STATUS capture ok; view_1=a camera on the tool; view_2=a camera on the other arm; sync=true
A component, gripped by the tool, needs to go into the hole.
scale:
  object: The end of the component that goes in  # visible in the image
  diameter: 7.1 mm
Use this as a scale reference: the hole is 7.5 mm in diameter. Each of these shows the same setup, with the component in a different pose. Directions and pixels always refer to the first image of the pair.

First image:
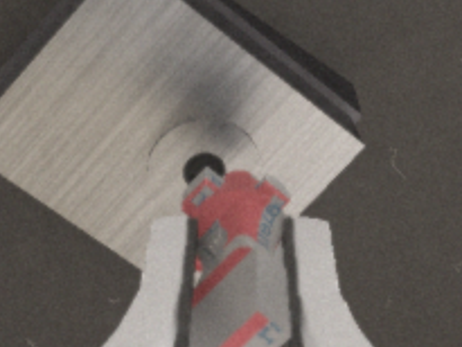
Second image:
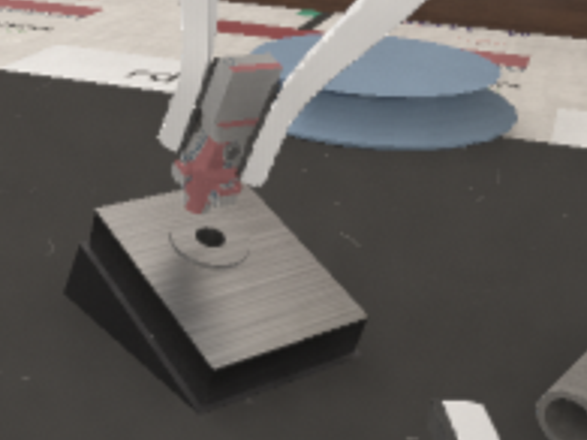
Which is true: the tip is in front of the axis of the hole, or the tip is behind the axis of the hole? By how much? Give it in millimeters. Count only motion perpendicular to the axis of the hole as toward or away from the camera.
0.8 mm in front
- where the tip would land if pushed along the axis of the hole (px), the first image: (234, 162)
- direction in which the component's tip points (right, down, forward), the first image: [-0.01, -0.29, 0.96]

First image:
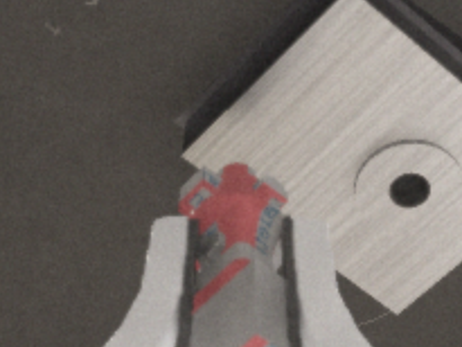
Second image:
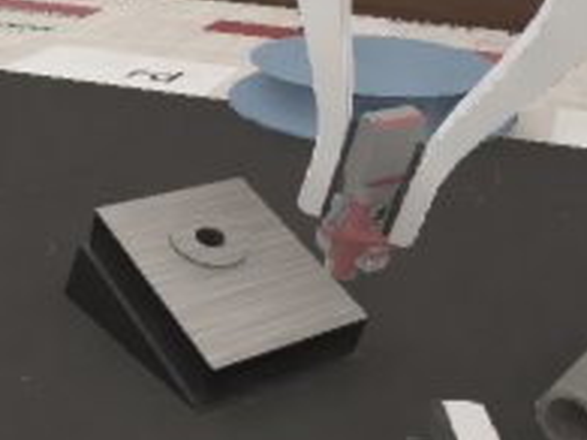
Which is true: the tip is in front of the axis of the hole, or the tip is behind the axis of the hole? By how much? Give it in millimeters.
14.6 mm in front
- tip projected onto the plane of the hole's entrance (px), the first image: (237, 141)
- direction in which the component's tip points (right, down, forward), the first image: [-0.01, -0.39, 0.92]
